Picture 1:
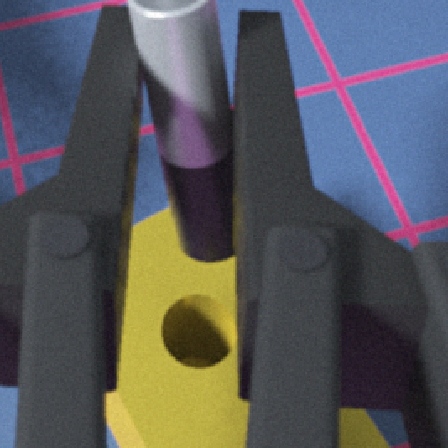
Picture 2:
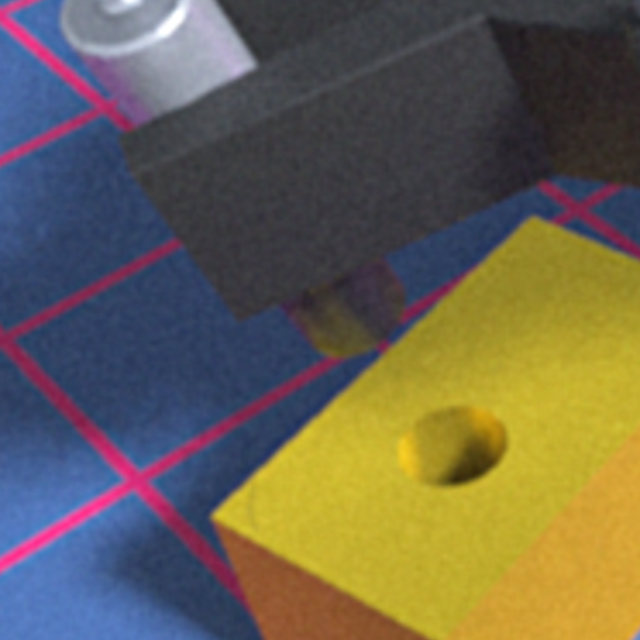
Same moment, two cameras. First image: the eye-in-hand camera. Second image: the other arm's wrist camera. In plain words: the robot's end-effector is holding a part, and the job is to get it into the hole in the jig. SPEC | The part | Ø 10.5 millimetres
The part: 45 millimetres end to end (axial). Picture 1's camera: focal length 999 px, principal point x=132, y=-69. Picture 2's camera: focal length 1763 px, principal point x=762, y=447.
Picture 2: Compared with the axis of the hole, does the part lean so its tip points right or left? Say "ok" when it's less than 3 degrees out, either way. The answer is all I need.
Right
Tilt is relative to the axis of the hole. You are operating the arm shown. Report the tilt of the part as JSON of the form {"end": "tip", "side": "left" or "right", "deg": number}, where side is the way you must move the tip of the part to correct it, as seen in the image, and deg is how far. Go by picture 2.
{"end": "tip", "side": "left", "deg": 12.2}
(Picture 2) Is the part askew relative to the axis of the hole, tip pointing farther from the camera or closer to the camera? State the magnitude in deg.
10.1 degrees farther
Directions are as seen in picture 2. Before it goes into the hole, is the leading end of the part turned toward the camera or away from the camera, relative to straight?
away
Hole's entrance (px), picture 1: x=198, y=330
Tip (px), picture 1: x=212, y=234
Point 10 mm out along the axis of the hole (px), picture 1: x=199, y=303
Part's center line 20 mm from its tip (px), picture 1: x=195, y=133
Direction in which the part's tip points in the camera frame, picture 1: [0.16, 0.83, 0.53]
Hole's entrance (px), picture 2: x=453, y=445
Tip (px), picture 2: x=355, y=312
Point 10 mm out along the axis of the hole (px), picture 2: x=436, y=379
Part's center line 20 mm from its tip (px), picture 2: x=264, y=188
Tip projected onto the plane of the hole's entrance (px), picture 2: x=397, y=454
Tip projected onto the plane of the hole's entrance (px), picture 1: x=208, y=295
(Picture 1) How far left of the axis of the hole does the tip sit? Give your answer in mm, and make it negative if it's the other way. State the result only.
-1.3
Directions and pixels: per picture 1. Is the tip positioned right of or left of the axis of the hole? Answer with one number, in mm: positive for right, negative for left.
1.3
